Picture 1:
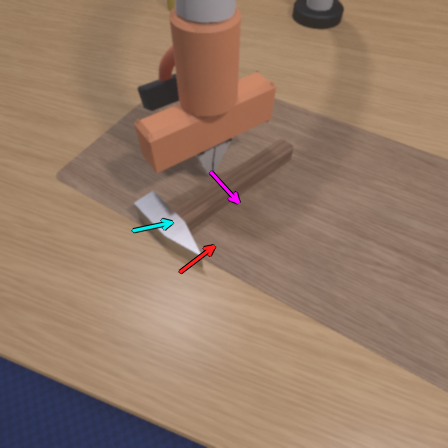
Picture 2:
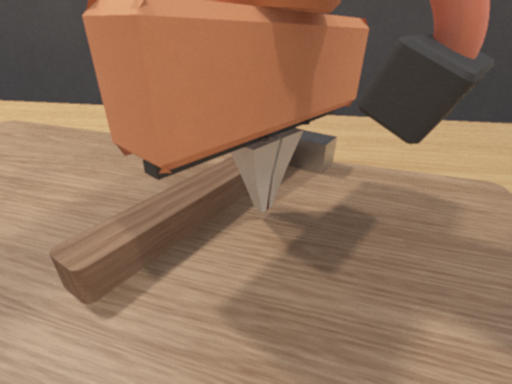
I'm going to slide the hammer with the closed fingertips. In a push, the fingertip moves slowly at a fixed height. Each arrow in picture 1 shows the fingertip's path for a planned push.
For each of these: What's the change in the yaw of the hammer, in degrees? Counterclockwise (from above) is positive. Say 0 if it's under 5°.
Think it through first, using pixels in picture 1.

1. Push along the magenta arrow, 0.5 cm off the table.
Center of mass: (175, 220)
Path: (211, 172) to (237, 201)
Looking along the push, its line passes 7.1 cm left of the center of mass.
Pushing on the left turns it clockwise.
Answer: -24
